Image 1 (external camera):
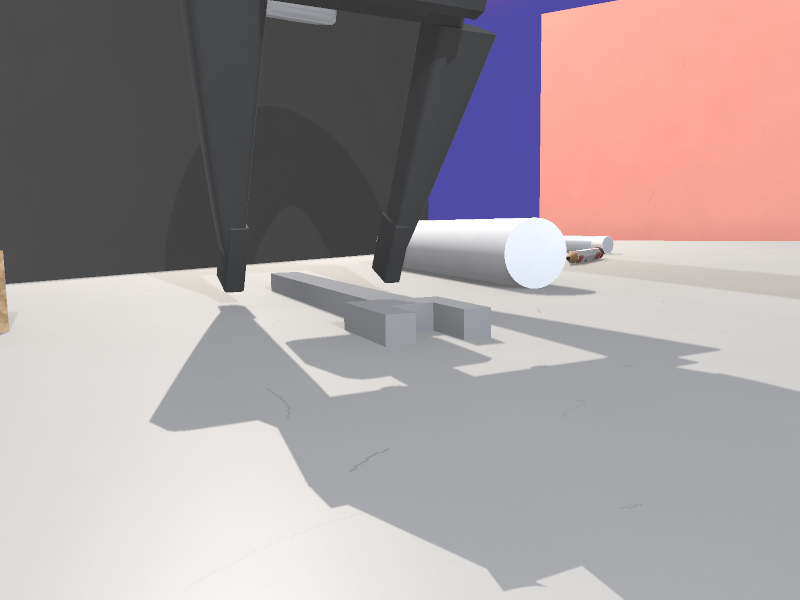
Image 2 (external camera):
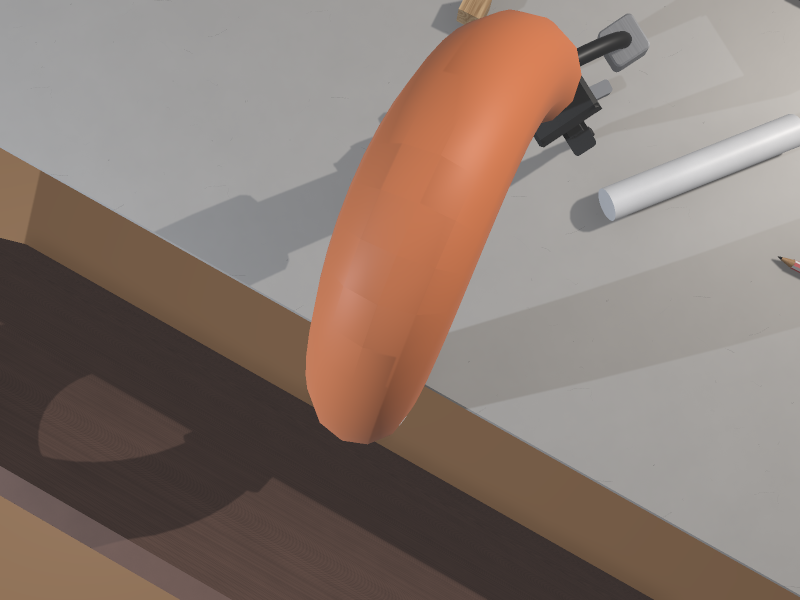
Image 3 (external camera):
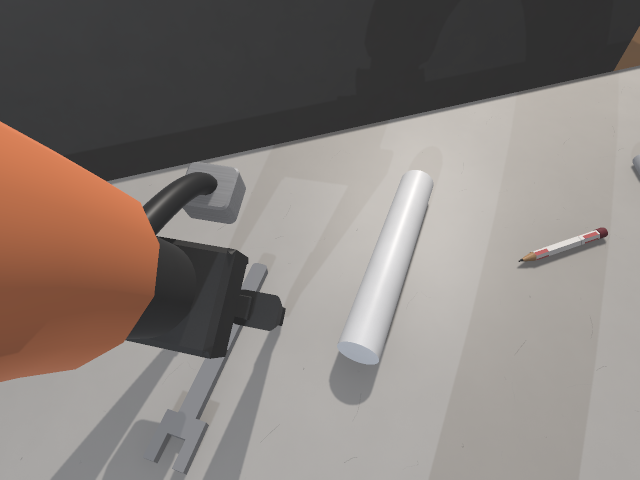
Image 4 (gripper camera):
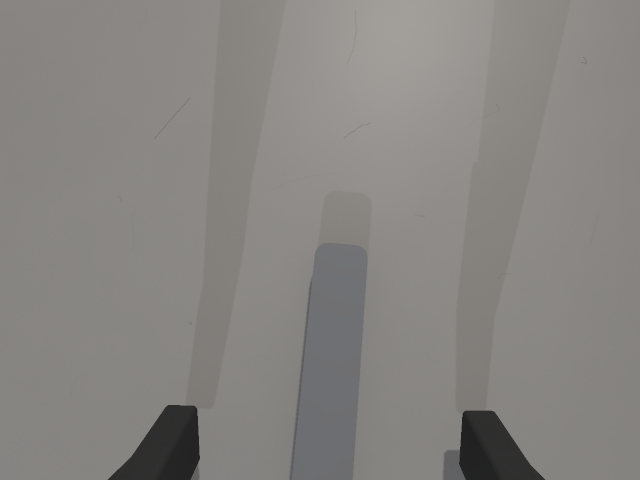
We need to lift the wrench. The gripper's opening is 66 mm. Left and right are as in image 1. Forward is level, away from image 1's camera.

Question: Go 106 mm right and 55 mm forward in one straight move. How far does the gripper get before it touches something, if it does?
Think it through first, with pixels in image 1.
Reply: Path of the gripper's tip: [312, 279] to [524, 268]
Height above the table: 9 mm to 9 mm
After 25 mm, a finger hits the wrench at [300, 281].
Answer: About 25 mm
